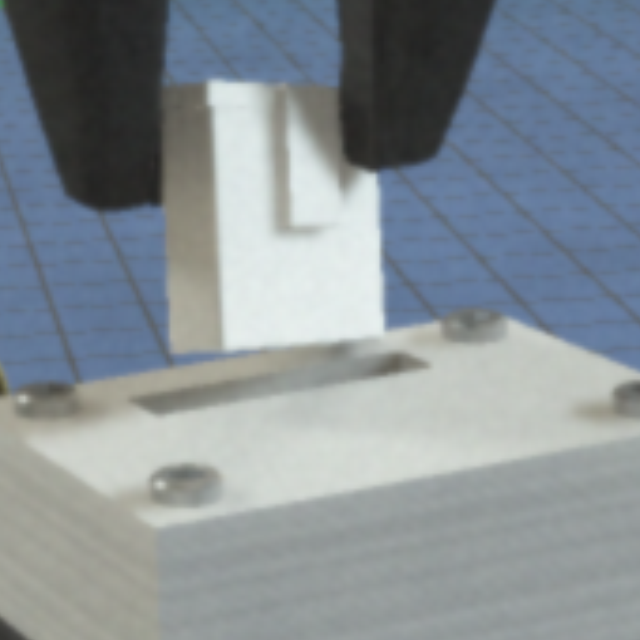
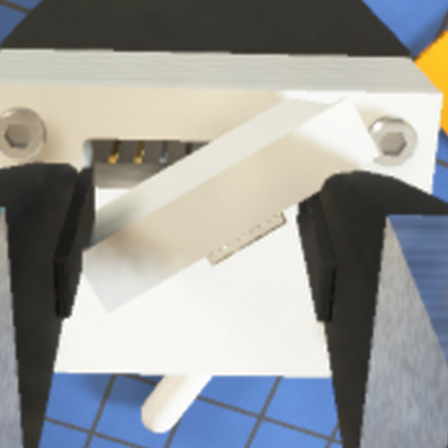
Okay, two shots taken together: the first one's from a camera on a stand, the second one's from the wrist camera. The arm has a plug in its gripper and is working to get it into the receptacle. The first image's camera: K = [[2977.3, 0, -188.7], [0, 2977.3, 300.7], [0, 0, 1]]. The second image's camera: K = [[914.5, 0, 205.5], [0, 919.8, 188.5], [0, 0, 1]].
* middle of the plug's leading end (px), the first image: (280, 346)
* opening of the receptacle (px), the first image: (281, 382)
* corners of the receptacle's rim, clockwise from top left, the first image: (124, 398), (400, 350), (437, 366), (156, 416)
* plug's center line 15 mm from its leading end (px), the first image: (273, 175)
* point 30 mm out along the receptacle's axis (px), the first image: (273, 47)
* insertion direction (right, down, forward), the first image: [0.07, 0.96, 0.26]
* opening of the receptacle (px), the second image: (200, 165)
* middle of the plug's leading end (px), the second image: (200, 175)
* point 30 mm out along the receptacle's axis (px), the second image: (200, 283)
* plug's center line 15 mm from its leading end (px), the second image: (217, 194)
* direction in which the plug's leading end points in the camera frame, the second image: [-0.11, -0.13, 0.98]
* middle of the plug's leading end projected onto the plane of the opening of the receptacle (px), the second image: (200, 165)
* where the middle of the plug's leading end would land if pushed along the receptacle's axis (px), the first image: (281, 382)

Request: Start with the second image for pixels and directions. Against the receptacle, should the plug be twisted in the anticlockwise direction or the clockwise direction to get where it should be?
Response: clockwise

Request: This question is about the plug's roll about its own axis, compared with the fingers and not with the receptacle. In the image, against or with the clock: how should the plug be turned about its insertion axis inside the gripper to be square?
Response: with the clock

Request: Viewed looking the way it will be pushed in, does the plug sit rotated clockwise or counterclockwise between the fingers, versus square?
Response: counterclockwise

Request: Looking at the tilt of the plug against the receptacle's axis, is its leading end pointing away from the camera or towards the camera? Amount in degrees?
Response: 14° away

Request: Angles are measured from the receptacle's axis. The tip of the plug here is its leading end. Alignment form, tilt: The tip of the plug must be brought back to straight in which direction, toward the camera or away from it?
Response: The tip must be brought back 14° toward the camera.

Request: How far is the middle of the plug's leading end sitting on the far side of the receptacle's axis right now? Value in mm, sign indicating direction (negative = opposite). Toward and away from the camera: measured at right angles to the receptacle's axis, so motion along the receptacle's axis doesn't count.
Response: 0
